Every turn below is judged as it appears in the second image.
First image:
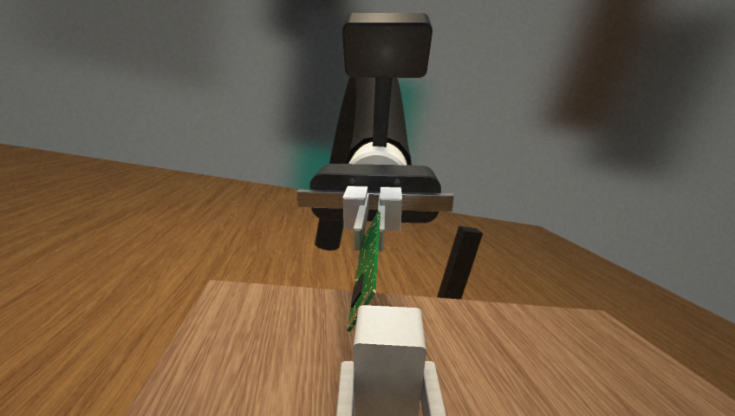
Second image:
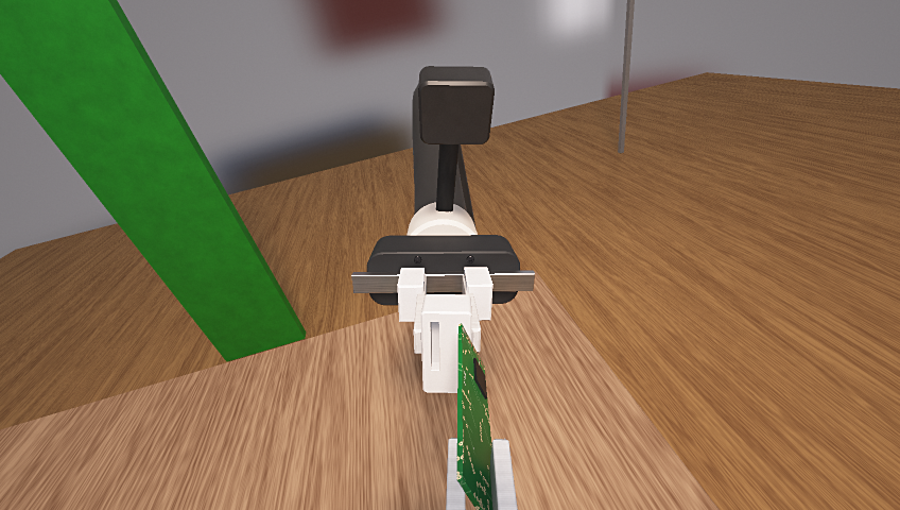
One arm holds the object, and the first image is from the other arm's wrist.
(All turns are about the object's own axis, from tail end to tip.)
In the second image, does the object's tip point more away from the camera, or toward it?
Away

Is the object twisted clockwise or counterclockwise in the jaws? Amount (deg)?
Counterclockwise, 25°

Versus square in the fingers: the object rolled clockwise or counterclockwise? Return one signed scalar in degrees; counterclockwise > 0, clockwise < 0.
25
